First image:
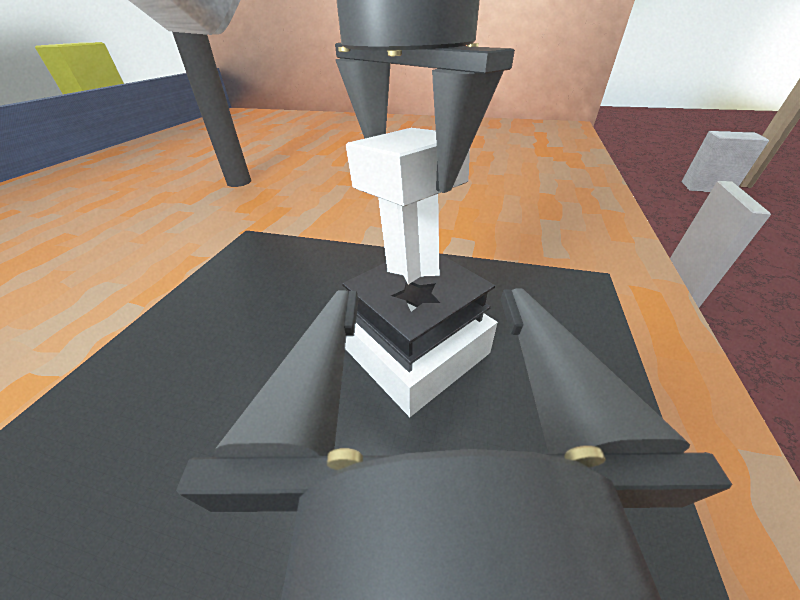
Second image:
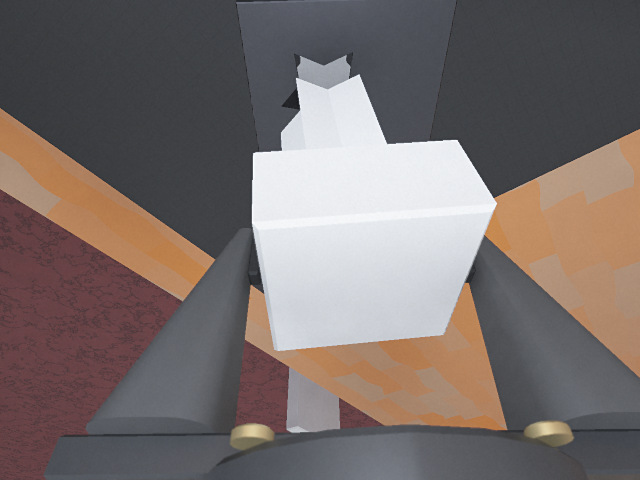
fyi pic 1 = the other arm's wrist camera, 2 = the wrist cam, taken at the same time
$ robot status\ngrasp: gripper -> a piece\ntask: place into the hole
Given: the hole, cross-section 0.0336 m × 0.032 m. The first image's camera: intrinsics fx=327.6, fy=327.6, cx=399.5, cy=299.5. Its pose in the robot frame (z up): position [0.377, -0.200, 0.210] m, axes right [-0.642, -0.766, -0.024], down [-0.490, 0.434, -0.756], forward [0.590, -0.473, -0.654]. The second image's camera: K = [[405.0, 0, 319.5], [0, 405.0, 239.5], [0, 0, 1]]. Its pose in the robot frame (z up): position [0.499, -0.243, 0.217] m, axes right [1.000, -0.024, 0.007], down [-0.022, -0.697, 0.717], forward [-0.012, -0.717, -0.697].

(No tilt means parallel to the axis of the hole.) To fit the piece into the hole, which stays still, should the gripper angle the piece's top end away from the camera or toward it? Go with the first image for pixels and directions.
Angle the top end 4 degrees toward the camera.
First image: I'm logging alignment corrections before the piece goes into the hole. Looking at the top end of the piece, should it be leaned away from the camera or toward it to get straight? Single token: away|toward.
toward
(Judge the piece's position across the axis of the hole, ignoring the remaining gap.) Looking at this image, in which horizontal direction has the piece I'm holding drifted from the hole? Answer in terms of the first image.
To the left.
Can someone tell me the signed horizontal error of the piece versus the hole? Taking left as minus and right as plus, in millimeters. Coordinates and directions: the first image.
-1.4 mm
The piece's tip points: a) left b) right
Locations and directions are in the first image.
b
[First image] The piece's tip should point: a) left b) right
a
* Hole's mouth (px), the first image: (416, 294)
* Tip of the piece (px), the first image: (414, 269)
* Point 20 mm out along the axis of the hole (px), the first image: (417, 269)
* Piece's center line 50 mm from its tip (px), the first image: (409, 188)
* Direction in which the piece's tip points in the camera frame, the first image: [0.08, 0.80, 0.59]
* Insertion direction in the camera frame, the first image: [0.02, 0.76, 0.65]
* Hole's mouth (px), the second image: (324, 91)
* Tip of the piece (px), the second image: (327, 116)
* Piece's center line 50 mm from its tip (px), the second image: (350, 215)
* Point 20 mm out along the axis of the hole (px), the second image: (325, 118)
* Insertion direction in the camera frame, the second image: [-0.01, -0.72, 0.70]
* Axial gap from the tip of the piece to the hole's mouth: 20.3 mm
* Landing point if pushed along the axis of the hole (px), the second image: (326, 88)
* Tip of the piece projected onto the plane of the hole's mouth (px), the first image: (414, 294)
